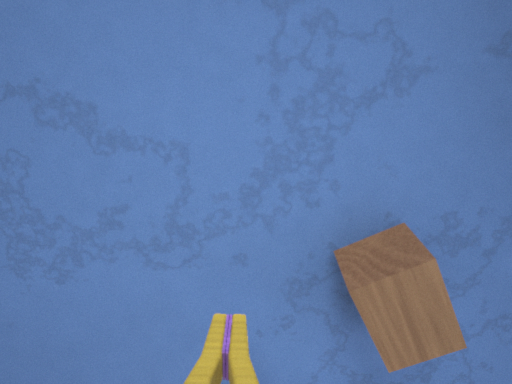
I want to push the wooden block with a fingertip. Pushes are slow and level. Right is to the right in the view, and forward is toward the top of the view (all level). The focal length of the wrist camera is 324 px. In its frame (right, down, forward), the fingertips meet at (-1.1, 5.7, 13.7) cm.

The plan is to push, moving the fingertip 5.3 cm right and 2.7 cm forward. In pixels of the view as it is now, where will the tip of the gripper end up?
(364, 274)

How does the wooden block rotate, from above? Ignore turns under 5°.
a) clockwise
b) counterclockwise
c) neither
a

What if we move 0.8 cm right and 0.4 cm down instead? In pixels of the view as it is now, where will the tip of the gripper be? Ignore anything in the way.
(249, 320)
